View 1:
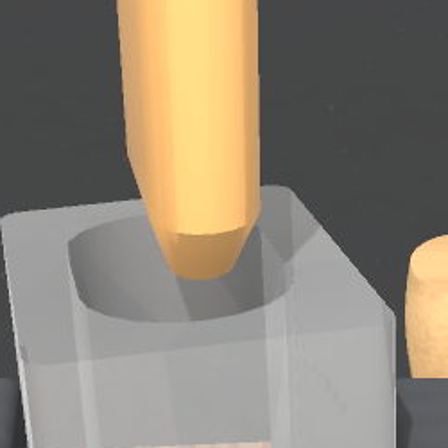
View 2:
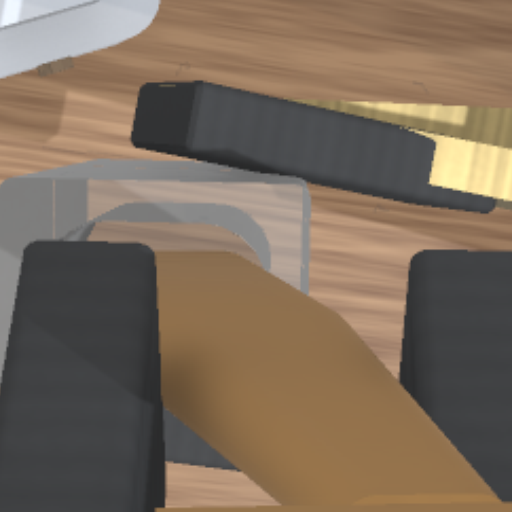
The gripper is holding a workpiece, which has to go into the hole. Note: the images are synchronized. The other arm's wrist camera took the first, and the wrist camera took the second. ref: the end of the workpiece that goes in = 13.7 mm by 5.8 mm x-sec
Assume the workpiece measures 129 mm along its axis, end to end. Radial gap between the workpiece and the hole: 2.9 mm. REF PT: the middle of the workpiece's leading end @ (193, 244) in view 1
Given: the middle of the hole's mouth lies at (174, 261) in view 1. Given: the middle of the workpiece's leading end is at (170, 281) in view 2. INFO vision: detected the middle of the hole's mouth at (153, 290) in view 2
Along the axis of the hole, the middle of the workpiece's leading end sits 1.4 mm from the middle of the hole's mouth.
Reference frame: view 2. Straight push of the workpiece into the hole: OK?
Not yet. Tilt the workpiece's tail end 9° to the left, pivoting on its leading end. Then slide it straight in.
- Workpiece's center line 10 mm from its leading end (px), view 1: (186, 69)
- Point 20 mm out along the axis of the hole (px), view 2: (132, 316)
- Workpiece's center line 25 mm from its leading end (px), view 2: (204, 314)
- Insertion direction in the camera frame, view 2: [-0.03, -0.11, 0.99]
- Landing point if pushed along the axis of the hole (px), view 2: (171, 279)
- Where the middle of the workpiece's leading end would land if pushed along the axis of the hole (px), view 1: (195, 268)
